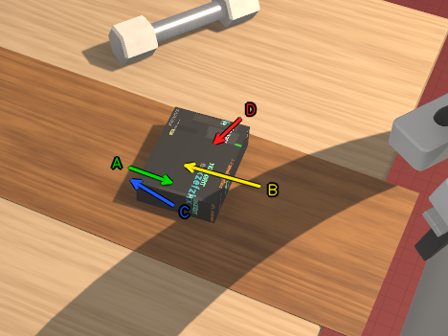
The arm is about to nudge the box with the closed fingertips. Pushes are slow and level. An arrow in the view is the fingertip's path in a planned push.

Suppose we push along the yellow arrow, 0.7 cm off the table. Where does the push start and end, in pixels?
From (259, 186) to (186, 165)

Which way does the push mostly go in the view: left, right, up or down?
left

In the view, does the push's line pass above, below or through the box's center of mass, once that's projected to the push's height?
Through it

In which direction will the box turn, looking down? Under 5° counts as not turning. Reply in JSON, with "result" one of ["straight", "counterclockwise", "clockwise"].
{"result": "straight"}
